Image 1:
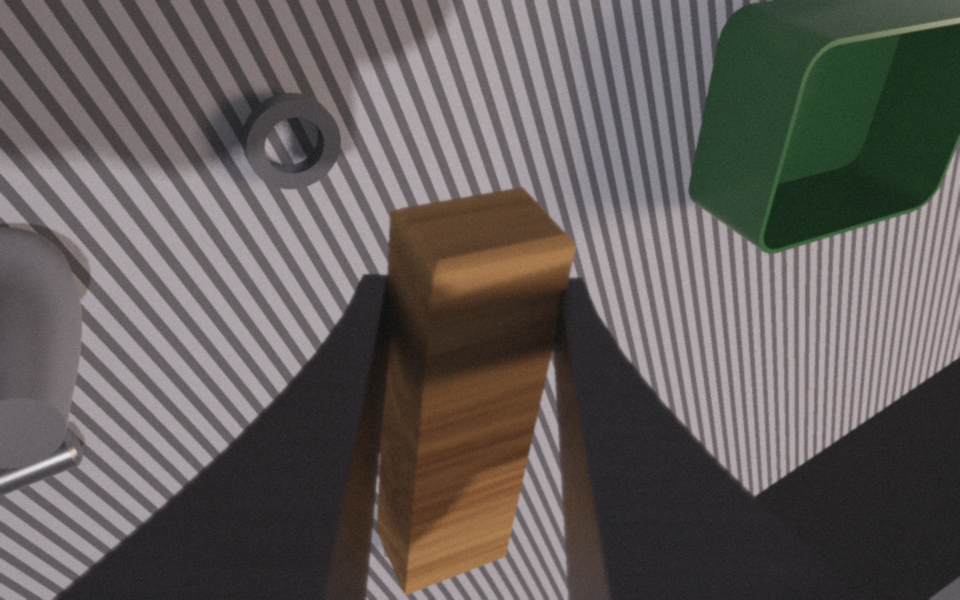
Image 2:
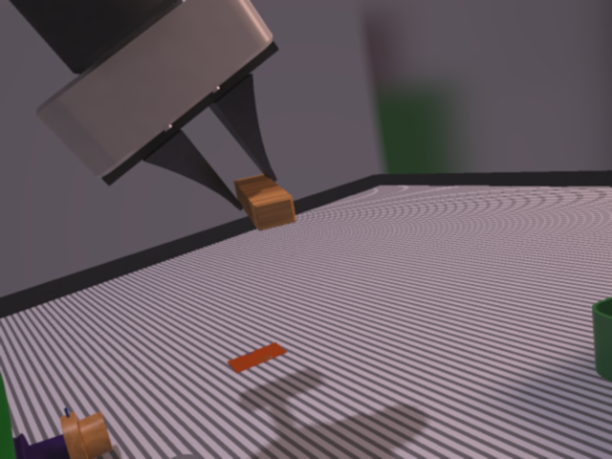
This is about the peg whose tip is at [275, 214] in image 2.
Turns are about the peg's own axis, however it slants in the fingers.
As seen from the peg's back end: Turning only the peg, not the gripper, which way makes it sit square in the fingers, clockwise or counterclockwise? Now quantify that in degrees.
Clockwise, 27 degrees
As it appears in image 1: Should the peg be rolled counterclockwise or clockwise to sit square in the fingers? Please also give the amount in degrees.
Clockwise, 27 degrees
